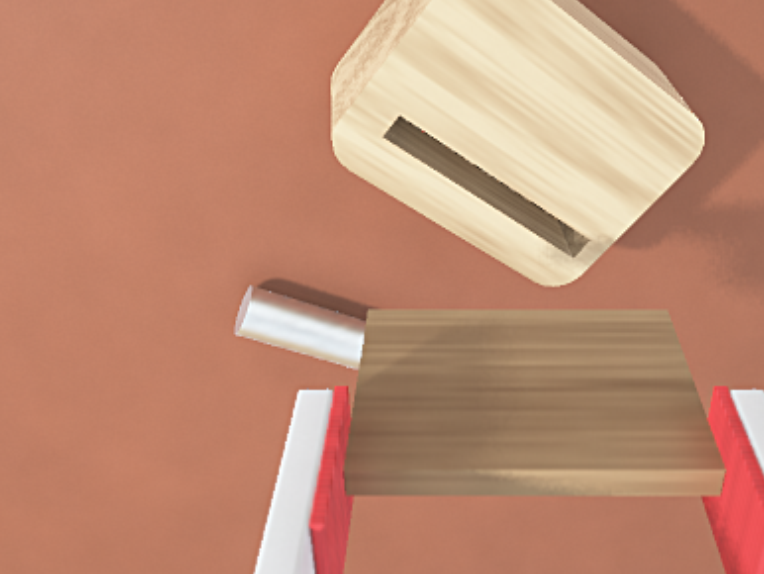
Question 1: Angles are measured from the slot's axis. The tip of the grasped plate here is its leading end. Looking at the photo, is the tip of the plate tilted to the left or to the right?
To the right.
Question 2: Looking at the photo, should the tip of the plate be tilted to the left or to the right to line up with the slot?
To the left.
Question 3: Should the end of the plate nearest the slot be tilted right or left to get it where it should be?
left
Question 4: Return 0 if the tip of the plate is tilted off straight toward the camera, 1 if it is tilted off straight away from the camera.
1
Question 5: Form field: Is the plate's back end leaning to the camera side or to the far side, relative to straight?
The back end leans 7° to the camera side.
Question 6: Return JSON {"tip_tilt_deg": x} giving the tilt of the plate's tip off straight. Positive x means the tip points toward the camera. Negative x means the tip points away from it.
{"tip_tilt_deg": -7}
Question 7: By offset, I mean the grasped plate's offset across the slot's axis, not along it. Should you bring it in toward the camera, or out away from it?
In toward the camera
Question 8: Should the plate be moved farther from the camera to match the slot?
No
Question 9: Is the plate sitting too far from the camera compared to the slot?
Yes
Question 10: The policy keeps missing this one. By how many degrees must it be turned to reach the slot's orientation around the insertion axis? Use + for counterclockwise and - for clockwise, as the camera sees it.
-38°
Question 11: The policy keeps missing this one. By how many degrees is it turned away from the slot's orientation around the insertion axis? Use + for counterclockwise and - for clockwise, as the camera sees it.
38°
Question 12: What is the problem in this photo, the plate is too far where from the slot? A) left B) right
A
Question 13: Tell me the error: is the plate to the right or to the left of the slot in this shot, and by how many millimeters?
To the left, 2.6 millimeters
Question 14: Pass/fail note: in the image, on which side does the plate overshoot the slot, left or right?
Left
